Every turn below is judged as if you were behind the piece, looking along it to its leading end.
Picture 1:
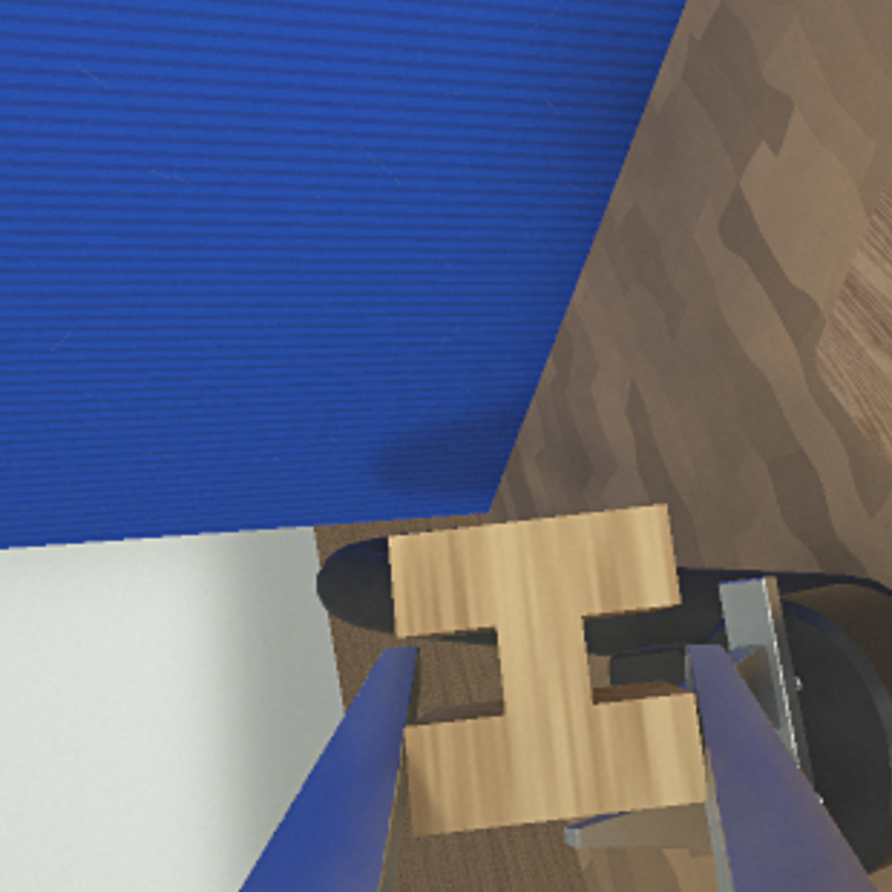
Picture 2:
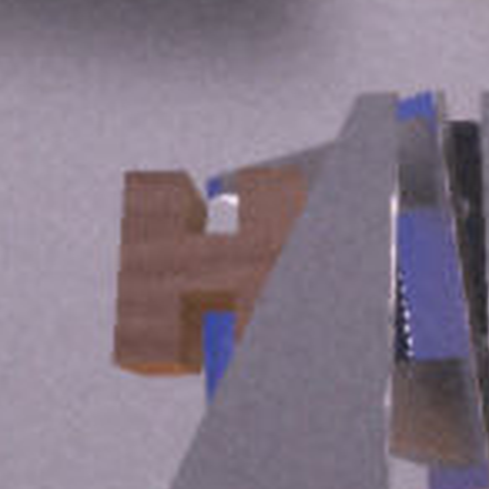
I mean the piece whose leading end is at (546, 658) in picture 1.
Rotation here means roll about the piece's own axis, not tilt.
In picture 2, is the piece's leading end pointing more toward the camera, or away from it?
toward

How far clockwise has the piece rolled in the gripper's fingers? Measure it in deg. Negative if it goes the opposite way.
-6

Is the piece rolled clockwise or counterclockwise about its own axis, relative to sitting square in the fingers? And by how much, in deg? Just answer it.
counterclockwise, 6°
